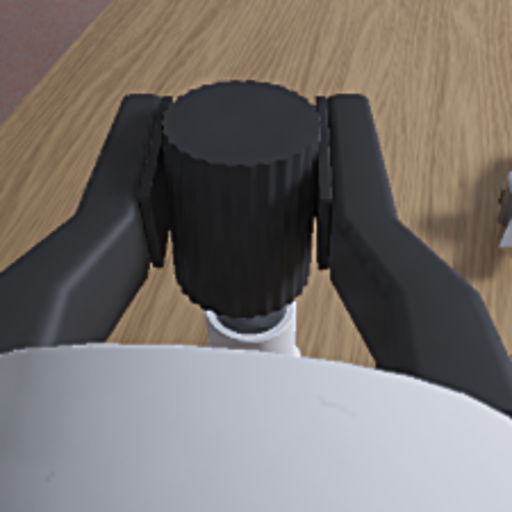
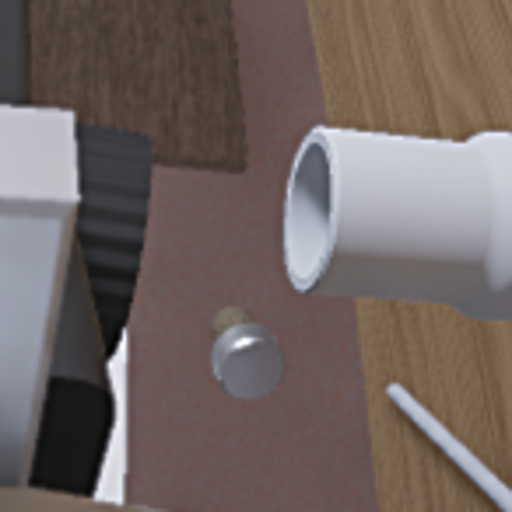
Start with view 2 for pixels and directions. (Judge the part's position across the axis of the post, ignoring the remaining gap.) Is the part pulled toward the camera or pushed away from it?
pulled
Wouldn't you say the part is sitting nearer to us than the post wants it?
Yes
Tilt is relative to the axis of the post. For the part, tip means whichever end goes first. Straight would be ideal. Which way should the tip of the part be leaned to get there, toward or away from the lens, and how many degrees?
Away from the lens, 2°
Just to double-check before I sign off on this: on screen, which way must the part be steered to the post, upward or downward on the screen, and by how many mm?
Upward, 5.8 mm
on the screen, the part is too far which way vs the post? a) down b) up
a
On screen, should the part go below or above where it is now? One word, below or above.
above
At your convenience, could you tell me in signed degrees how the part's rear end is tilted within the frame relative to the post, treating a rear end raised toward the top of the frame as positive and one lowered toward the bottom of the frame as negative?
+4°
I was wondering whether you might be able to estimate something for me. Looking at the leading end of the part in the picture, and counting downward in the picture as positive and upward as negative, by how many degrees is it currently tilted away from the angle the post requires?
+4°
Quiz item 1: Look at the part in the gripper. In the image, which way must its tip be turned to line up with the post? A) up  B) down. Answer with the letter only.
A
